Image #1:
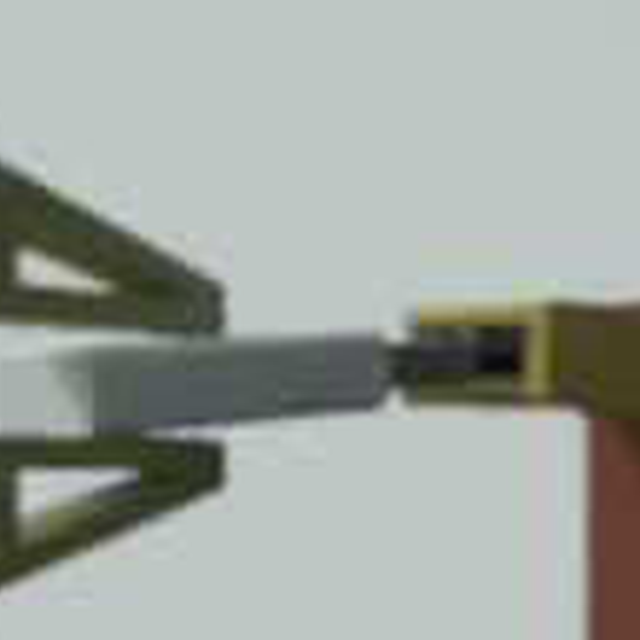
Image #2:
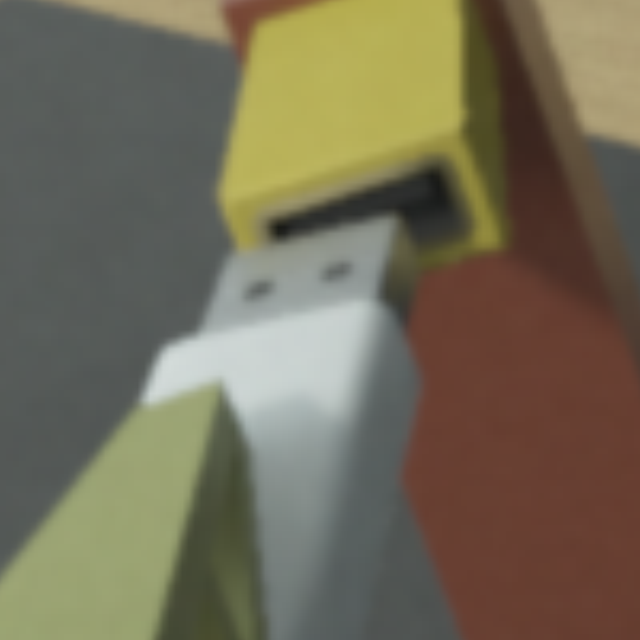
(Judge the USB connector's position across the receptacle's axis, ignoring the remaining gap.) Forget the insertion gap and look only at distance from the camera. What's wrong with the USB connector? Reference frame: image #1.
Too far from the camera.
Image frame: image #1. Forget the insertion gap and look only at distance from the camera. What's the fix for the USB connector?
Move it toward the camera.
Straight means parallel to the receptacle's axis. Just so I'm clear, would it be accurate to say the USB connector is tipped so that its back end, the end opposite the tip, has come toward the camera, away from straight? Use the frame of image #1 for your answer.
No
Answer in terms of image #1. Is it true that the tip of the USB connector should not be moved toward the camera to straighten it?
Yes
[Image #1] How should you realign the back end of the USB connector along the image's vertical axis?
Tilt it up
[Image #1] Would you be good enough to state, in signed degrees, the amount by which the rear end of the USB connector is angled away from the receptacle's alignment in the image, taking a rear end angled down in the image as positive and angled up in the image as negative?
+6°
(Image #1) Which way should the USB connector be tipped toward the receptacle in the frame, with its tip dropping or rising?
dropping
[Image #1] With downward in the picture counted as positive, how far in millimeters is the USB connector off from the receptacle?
+1.0 mm
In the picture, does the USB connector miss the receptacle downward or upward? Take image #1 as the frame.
It misses downward in the picture.
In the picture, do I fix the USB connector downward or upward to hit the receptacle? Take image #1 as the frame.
Fix it upward in the picture.
